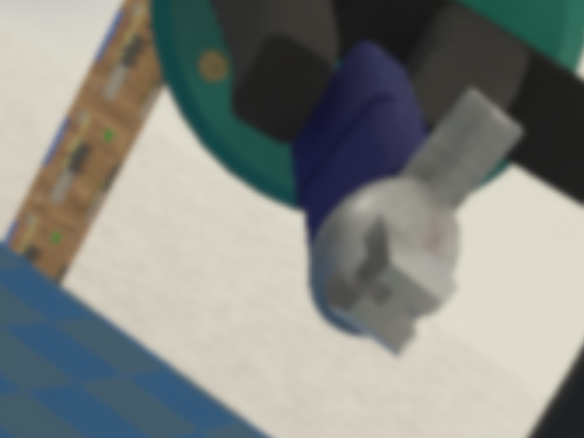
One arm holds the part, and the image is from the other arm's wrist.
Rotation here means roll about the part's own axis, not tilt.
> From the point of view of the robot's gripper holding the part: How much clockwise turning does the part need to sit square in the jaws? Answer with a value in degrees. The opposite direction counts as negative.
8
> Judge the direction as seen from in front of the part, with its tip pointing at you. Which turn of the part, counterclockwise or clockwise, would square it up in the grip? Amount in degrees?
8° counterclockwise
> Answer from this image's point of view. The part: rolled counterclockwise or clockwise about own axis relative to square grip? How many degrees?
8° clockwise
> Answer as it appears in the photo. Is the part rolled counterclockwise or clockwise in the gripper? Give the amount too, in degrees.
8° clockwise
